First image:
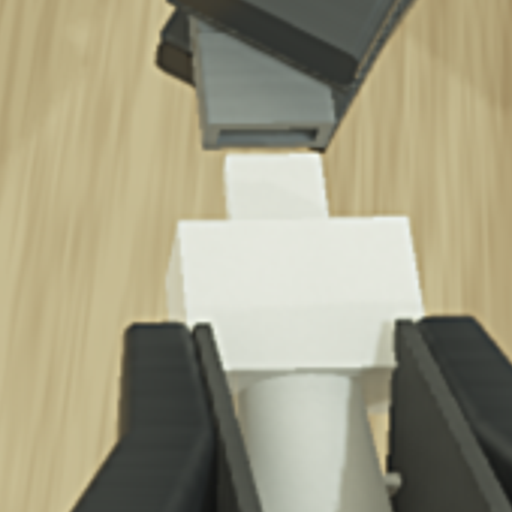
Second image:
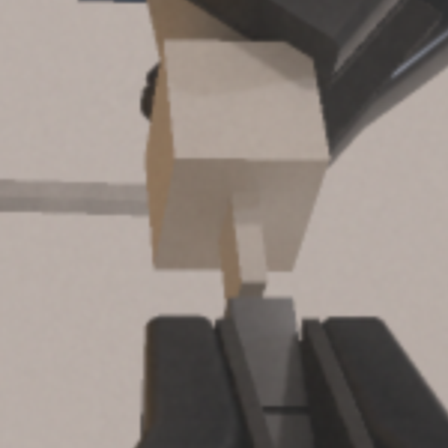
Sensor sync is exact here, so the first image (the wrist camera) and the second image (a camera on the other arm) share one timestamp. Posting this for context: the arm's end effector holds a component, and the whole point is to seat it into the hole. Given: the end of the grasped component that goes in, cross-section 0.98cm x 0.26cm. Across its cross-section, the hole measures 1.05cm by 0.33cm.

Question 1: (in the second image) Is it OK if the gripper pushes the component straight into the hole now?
Yes. It's lined up and straight, so slide it straight in.
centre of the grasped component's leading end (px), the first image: (270, 159)
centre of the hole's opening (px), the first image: (267, 136)
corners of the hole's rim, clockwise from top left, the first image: (219, 130), (319, 128), (314, 141), (216, 143)
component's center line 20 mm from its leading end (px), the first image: (293, 348)
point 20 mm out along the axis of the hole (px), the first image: (290, 320)
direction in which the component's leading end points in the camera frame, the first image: [-0.03, -0.84, 0.55]
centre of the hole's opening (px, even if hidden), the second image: (250, 330)
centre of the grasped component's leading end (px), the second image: (247, 304)
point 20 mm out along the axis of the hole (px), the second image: (229, 157)
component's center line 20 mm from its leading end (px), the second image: (226, 135)
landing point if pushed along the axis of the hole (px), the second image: (250, 330)
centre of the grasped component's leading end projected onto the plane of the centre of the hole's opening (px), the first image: (267, 136)
